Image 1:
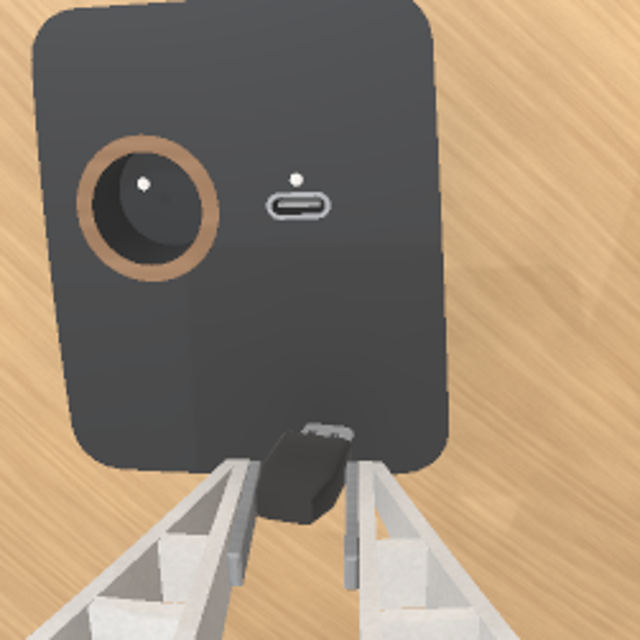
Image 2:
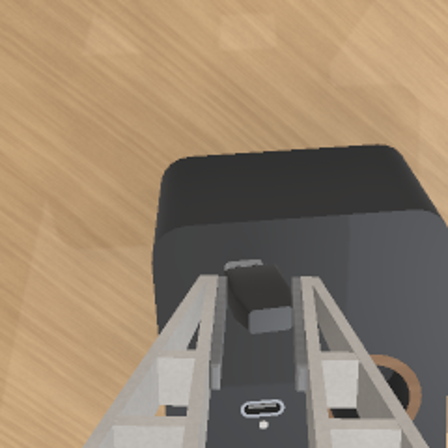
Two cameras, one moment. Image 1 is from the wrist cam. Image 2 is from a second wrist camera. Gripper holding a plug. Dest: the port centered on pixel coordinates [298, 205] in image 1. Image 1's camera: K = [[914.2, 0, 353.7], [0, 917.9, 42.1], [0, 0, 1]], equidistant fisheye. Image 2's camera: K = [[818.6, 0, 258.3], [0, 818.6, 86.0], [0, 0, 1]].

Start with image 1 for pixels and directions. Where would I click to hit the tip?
(329, 430)

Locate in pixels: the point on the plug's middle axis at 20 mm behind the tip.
(292, 494)

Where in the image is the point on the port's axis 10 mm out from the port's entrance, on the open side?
(289, 219)

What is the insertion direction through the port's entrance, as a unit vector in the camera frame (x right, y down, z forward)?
[0.07, -0.03, 1.00]

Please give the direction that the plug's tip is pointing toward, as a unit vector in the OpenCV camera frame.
[0.24, -0.09, 0.97]

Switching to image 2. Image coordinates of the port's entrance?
(262, 408)

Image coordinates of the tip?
(243, 265)

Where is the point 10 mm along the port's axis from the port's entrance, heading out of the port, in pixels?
(265, 438)

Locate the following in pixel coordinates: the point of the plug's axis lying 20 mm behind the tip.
(265, 309)

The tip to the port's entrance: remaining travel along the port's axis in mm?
1.7 mm

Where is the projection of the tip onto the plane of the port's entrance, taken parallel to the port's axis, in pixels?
(242, 261)

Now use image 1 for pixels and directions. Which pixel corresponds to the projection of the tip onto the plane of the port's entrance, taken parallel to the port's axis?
(330, 426)

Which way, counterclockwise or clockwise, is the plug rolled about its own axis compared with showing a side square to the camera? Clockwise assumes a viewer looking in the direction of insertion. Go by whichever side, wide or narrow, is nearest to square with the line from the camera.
counterclockwise

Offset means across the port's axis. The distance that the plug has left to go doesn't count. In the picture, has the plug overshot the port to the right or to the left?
It has overshot to the right.

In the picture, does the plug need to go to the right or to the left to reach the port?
It needs to go to the left.

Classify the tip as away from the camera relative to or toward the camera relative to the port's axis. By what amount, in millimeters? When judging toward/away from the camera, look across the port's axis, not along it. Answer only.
away, 34.1 mm

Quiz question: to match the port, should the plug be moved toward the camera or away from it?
Toward it

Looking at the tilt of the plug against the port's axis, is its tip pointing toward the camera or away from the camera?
toward

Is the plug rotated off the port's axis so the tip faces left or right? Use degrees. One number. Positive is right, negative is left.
8

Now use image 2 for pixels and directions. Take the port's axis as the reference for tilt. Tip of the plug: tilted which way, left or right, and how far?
10° to the left

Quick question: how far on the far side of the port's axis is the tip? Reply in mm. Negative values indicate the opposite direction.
-38.0

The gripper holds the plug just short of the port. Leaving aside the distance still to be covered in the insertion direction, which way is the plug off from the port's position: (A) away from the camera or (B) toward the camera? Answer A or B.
B
